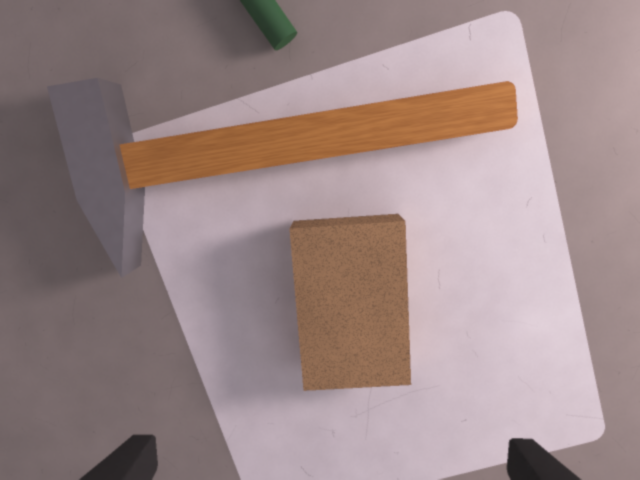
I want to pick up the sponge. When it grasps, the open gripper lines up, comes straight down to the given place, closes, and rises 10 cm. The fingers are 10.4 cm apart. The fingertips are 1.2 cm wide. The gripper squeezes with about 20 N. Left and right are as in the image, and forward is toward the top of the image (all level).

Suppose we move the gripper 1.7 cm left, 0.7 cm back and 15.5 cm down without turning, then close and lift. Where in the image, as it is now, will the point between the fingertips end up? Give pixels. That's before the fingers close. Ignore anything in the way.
(303, 300)

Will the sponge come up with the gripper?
No.
